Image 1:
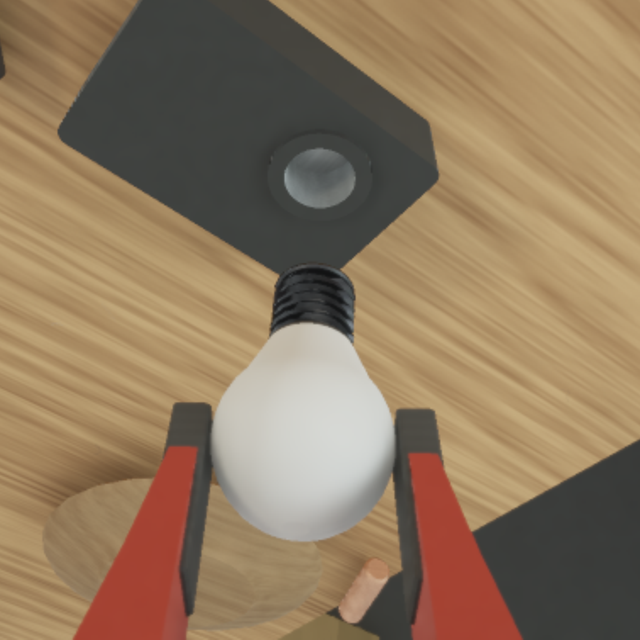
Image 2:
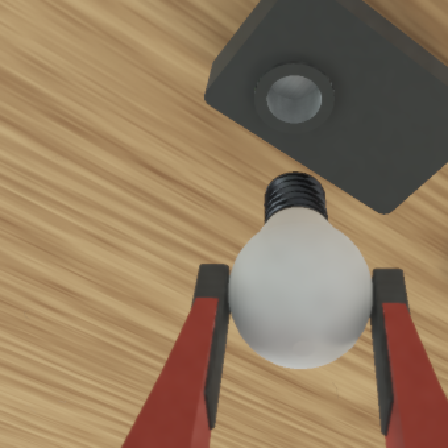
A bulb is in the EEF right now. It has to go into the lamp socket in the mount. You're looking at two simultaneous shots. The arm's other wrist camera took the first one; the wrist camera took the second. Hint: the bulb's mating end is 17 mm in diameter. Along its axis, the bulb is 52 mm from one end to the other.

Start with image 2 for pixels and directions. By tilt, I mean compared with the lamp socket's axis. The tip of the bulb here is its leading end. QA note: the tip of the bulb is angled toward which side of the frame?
Left
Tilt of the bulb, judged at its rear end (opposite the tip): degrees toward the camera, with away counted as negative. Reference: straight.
4°
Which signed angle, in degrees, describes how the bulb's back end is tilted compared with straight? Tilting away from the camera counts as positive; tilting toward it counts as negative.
-4°
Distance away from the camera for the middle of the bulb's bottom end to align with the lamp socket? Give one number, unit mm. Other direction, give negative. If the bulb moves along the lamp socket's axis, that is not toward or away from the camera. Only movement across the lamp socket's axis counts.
-3.8
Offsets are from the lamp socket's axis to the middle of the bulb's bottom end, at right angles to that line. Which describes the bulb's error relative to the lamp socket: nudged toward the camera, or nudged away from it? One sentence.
It's nudged away from the camera.
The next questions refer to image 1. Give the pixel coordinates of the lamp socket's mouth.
(319, 179)
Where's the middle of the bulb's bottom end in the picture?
(315, 289)
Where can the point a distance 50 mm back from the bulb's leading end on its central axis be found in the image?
(296, 515)
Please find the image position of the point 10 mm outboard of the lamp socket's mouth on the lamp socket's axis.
(318, 201)
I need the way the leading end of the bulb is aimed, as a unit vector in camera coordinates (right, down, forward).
[0.09, -0.66, 0.74]
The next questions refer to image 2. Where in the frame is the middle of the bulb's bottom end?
(294, 195)
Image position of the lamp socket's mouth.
(294, 99)
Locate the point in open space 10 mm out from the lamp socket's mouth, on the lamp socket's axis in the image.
(294, 115)
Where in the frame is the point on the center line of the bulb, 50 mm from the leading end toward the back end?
(303, 340)
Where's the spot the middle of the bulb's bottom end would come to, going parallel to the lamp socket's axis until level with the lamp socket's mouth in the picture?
(294, 109)
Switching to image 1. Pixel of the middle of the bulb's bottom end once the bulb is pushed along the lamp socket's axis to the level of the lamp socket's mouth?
(320, 166)
